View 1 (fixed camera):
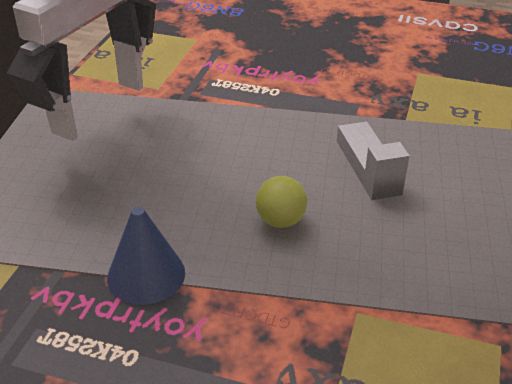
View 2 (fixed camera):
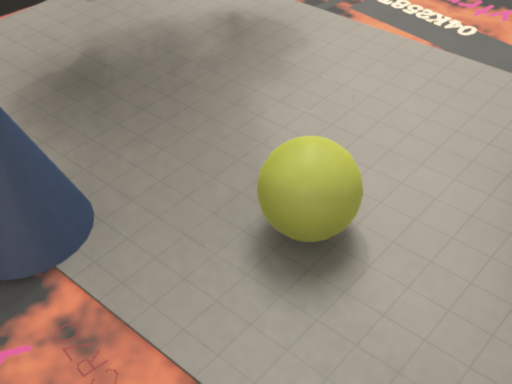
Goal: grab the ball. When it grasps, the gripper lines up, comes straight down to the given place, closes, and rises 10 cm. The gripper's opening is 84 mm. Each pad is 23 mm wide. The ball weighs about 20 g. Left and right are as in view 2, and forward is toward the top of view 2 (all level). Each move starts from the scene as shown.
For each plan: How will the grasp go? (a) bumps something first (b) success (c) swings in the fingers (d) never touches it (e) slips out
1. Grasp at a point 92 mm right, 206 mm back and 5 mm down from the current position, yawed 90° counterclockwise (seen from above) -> a
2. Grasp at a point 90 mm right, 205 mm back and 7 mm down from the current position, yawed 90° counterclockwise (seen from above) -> a
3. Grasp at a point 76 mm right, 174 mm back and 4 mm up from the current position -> e
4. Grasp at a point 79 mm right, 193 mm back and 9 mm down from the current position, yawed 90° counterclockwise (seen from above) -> b
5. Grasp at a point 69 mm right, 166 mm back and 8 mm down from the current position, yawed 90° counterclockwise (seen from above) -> b
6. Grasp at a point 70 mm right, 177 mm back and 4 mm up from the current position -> e
